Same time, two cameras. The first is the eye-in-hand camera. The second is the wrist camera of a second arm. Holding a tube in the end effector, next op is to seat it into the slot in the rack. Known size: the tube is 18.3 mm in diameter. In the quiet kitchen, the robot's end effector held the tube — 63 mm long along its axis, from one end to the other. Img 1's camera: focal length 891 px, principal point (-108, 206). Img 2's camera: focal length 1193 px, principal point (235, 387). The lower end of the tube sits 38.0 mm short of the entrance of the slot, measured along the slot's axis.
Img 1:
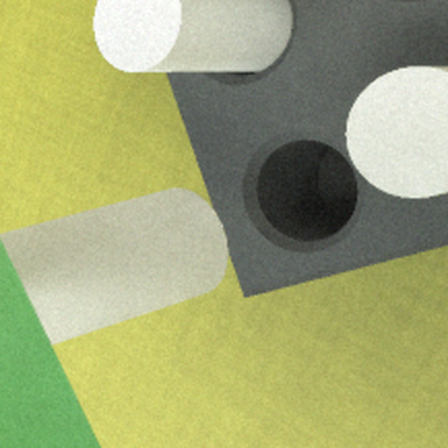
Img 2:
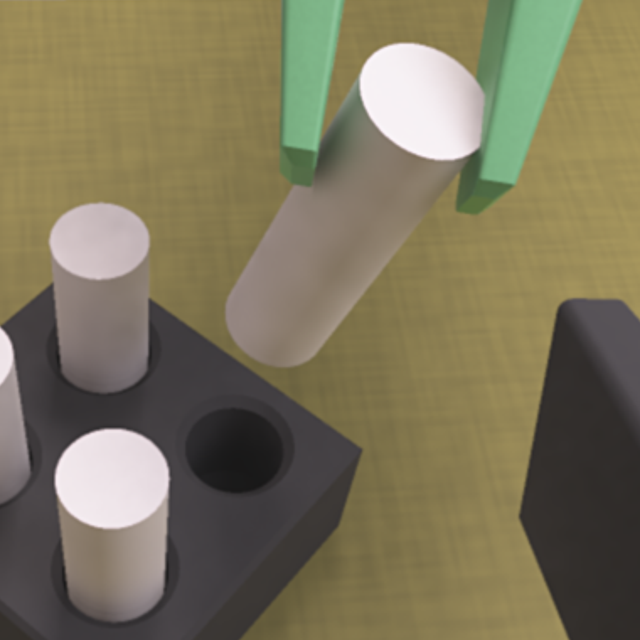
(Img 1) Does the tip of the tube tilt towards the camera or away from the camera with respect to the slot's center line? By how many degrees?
14 degrees towards

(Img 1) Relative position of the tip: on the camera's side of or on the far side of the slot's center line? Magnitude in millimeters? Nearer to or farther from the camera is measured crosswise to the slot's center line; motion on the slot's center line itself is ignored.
1.1 mm to the far side

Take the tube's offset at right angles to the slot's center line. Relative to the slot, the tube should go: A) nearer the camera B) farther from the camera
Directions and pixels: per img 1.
A

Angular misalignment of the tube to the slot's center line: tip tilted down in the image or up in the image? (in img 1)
Up

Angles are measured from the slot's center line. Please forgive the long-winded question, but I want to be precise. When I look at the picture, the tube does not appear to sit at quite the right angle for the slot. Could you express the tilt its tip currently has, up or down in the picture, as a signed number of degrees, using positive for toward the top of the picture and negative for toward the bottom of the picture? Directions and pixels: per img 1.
+4°
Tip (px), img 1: (189, 240)
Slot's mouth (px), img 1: (300, 191)
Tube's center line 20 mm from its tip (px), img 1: (95, 268)
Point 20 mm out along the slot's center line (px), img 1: (245, 201)
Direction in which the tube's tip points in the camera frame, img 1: [0.88, -0.21, 0.42]
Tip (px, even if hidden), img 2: (273, 322)
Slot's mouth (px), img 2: (235, 444)
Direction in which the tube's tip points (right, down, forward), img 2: [-0.29, 0.41, 0.86]
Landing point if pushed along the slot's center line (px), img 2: (255, 434)
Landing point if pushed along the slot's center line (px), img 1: (300, 216)
